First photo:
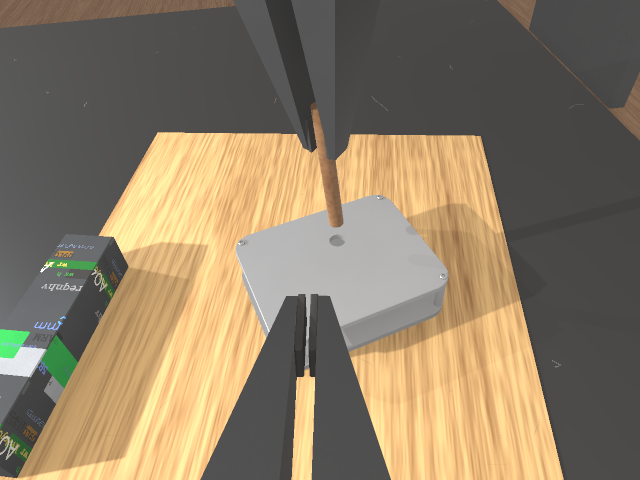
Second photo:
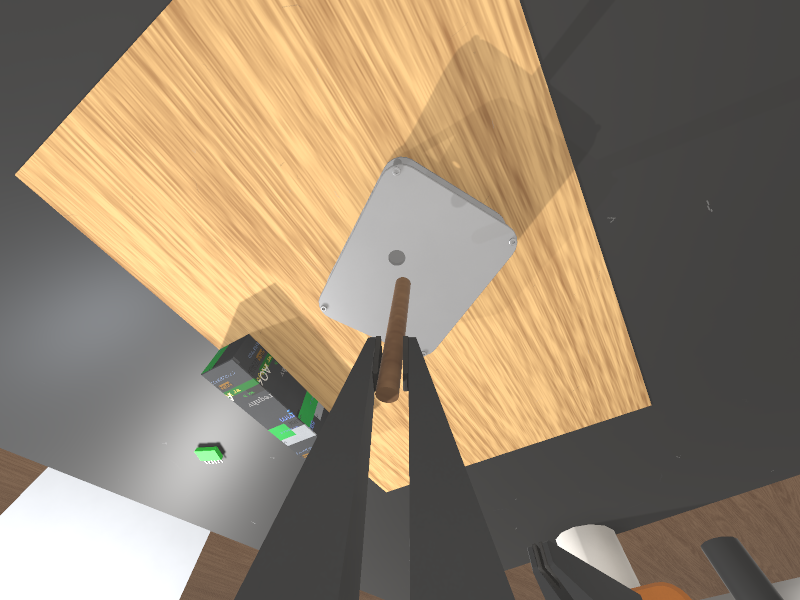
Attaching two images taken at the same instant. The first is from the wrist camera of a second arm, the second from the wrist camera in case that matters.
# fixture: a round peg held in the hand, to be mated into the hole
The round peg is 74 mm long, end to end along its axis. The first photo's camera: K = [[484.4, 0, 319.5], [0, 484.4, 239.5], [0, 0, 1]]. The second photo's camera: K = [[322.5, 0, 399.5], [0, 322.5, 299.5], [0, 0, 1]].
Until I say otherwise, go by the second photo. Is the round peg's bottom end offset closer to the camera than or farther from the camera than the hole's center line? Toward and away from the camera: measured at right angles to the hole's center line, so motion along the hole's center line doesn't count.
Farther

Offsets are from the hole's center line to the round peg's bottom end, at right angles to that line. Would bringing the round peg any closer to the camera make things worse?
No

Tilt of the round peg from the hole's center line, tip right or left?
Right

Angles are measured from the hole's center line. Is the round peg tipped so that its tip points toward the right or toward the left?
Its tip points toward the right.

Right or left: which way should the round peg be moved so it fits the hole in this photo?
left

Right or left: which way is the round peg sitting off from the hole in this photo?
right

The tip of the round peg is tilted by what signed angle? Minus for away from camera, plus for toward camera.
+3°

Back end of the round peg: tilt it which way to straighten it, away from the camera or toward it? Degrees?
Toward the camera, 3°
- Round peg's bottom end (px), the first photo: (336, 222)
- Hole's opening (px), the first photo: (337, 240)
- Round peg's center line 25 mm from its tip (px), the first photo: (331, 188)
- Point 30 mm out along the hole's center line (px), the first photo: (336, 203)
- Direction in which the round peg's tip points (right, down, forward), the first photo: [0.13, 0.69, 0.71]
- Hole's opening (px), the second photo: (396, 257)
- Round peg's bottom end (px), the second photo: (403, 283)
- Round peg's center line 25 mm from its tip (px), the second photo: (399, 311)
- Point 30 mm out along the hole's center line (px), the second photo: (395, 282)
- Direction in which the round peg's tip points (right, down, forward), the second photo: [0.08, -0.56, 0.83]
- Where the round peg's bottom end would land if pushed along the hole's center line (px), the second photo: (403, 266)
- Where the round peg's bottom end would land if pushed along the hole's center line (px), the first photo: (337, 248)
